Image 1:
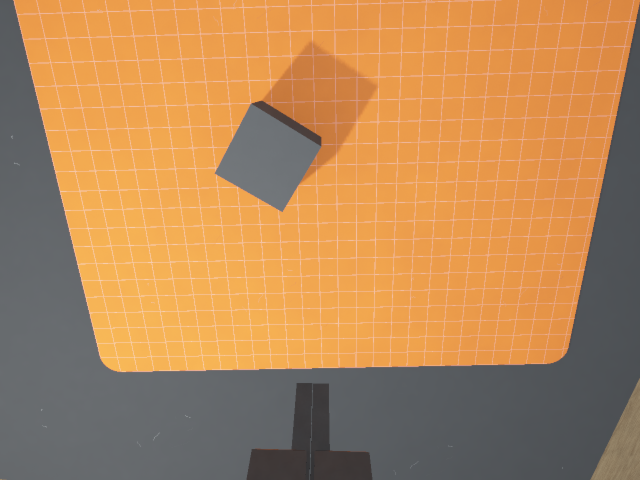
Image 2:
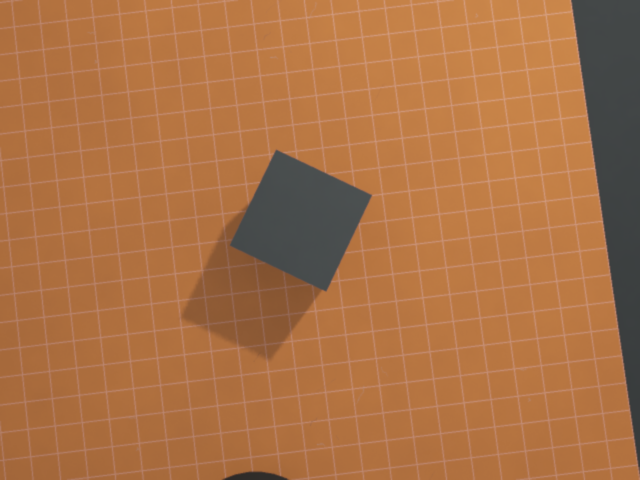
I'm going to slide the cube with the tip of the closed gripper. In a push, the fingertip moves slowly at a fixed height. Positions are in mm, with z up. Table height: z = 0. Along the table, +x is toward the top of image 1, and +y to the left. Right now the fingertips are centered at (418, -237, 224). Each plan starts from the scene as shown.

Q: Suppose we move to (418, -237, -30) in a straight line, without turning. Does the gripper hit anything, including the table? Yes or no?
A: Yes

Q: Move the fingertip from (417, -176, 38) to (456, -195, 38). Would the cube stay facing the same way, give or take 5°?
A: Yes.

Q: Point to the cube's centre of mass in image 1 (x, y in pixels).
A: (271, 154)
